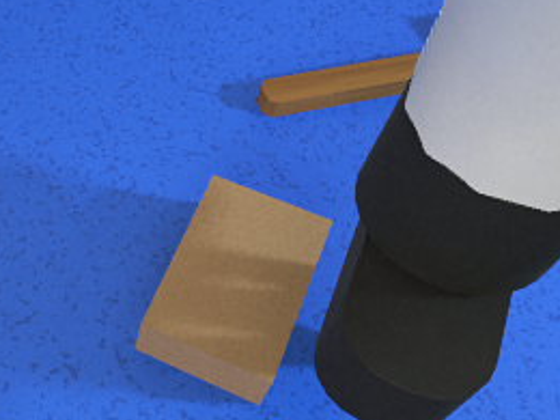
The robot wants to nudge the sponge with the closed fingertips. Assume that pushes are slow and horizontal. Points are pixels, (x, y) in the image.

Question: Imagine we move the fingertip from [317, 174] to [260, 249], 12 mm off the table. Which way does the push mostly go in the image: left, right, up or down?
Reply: down

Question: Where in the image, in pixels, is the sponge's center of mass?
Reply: [234, 284]

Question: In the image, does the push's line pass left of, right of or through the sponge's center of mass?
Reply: Through it

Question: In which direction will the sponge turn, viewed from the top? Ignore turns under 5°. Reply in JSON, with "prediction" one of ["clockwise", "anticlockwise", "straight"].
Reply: {"prediction": "straight"}
